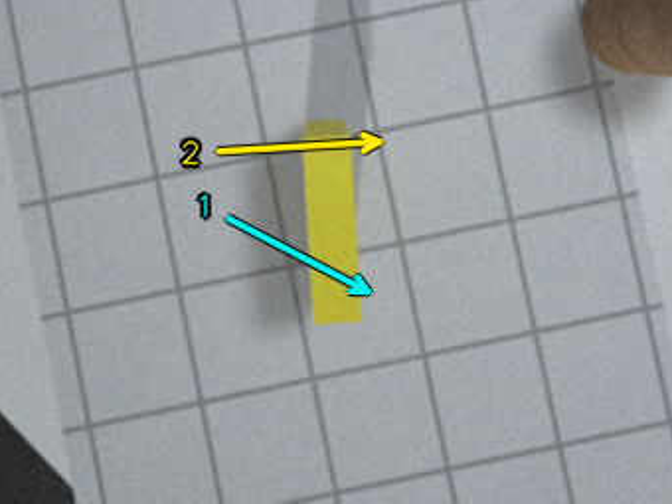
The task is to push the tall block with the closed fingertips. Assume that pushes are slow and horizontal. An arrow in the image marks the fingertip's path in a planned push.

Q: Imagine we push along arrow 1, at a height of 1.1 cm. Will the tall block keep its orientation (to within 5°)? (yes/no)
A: no
